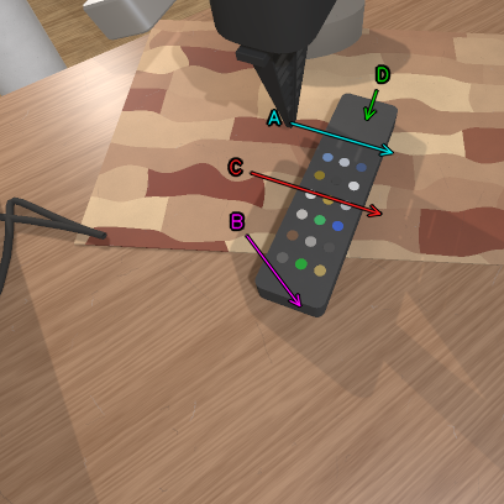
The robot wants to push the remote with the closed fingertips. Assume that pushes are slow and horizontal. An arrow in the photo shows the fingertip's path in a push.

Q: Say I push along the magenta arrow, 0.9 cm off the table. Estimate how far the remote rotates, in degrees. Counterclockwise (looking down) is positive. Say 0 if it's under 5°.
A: 16
